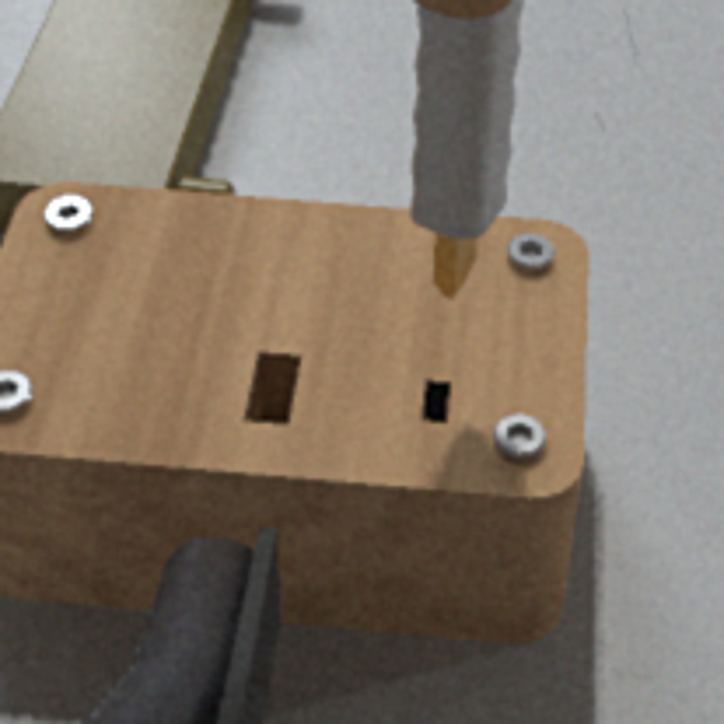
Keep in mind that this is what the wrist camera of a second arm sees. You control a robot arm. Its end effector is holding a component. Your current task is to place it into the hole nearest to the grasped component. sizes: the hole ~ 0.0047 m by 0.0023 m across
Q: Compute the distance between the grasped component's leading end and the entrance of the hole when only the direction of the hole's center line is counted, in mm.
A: 11.1 mm

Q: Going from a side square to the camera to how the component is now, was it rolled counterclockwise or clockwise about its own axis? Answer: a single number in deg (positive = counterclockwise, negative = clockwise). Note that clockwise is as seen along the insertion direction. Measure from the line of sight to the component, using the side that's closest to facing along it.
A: -23.1

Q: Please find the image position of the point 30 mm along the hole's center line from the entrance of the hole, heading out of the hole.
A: (448, 140)

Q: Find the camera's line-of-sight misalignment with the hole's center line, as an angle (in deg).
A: 39.9 deg

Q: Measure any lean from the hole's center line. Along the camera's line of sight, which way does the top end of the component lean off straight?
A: Away from the camera

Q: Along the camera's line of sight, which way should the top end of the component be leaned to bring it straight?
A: Toward the camera

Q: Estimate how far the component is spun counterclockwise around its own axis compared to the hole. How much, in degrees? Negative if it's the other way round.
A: -21.2

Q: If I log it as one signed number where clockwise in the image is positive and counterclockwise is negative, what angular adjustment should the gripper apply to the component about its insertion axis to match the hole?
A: -21.2°

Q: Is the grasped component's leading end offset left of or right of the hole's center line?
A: right

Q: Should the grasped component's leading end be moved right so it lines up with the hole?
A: no

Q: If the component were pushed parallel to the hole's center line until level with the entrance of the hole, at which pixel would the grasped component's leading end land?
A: (448, 379)

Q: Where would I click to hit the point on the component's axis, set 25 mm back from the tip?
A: (468, 46)

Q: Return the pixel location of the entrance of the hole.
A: (436, 401)

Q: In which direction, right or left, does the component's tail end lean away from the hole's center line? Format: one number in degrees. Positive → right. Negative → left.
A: 0.4

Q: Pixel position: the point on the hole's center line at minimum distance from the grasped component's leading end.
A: (440, 313)

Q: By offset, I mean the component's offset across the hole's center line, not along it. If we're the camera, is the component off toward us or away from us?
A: away from us

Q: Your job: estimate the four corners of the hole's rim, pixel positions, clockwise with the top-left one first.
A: (425, 379), (451, 381), (447, 423), (420, 421)

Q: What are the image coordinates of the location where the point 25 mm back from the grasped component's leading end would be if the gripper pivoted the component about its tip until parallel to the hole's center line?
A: (465, 53)

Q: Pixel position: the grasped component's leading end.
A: (453, 291)
